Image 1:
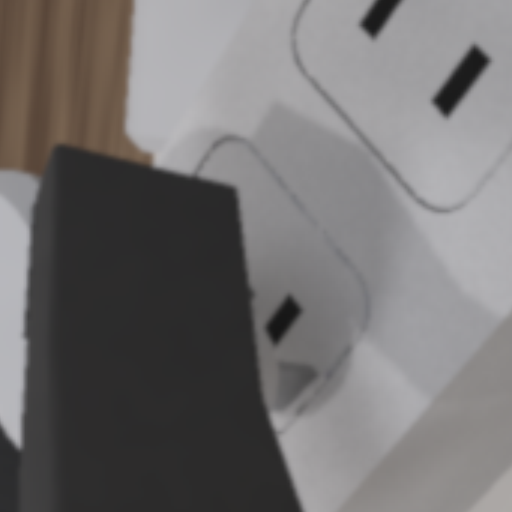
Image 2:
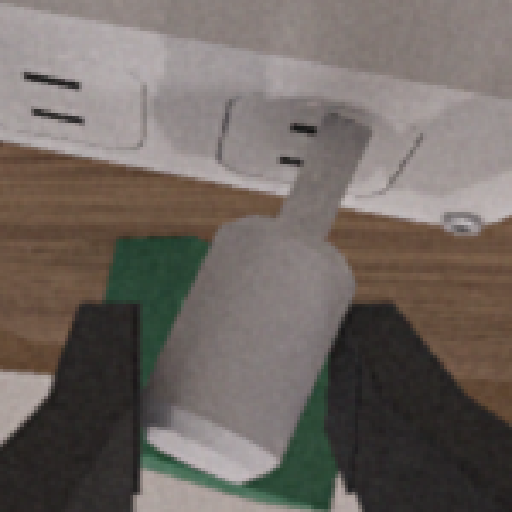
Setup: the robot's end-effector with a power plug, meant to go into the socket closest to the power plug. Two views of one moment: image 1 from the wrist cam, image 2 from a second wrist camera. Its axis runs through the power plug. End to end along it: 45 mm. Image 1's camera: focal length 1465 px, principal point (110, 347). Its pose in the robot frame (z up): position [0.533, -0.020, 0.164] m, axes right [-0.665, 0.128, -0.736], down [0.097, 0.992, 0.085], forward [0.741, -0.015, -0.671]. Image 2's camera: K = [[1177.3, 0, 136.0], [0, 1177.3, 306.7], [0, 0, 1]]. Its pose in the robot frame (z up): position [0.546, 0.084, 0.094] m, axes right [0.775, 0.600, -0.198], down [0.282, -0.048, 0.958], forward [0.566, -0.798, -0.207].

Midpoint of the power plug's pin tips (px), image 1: (267, 348)
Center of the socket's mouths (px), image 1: (248, 285)
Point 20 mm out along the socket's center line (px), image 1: (124, 296)
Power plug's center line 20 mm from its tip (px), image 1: (167, 334)
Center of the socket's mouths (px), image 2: (312, 149)
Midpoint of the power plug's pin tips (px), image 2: (341, 139)
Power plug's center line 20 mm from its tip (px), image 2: (278, 275)
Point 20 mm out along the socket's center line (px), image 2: (287, 290)
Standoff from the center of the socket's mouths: 0.8 mm
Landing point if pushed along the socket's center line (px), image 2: (342, 133)
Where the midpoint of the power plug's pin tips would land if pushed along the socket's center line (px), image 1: (272, 347)
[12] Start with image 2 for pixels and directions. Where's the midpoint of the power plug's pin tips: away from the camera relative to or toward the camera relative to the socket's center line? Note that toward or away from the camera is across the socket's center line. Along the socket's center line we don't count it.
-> Toward
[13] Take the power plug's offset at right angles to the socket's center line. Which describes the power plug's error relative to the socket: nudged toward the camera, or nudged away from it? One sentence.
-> It's nudged toward the camera.
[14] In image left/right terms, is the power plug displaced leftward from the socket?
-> No
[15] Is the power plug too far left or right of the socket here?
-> right
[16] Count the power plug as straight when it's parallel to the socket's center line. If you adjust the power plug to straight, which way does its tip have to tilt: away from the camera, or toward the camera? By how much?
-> Toward the camera, 2 degrees
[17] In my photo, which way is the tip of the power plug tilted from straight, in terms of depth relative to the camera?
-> Away from the camera
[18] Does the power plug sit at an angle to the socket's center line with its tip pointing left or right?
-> Right
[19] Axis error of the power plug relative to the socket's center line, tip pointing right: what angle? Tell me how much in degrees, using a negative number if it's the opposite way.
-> 14
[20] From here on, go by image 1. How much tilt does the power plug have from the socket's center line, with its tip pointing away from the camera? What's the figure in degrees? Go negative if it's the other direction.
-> 11
